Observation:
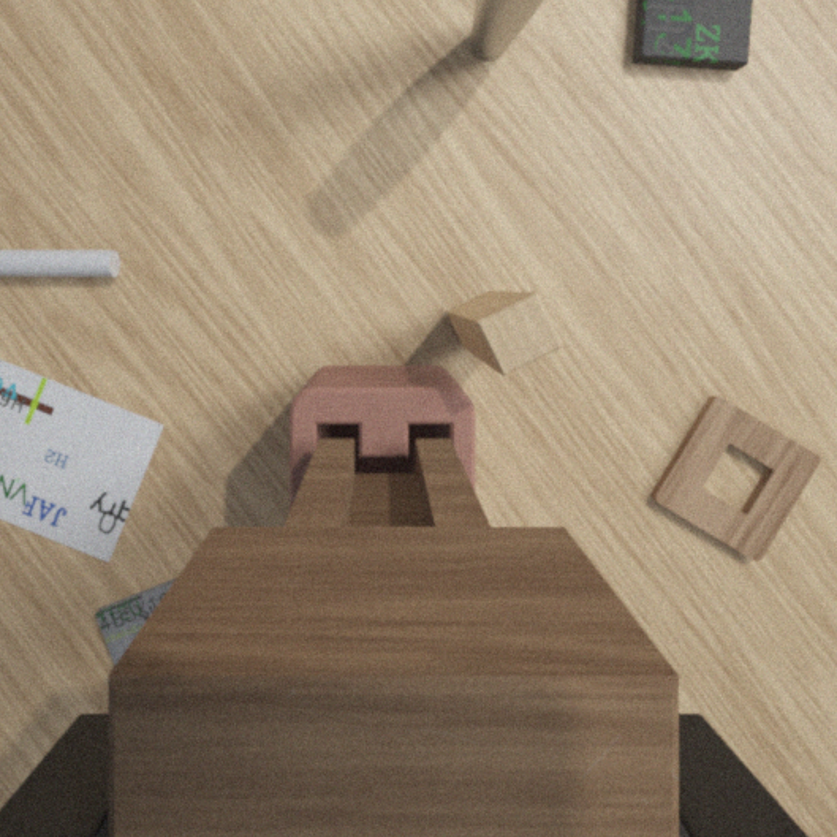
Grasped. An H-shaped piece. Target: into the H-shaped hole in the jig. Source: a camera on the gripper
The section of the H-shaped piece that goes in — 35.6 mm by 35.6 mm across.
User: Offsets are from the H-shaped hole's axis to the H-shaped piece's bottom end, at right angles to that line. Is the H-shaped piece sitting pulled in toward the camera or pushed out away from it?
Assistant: Pushed out away from the camera, 0.7 mm.
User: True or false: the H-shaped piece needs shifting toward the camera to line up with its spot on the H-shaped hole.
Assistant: True
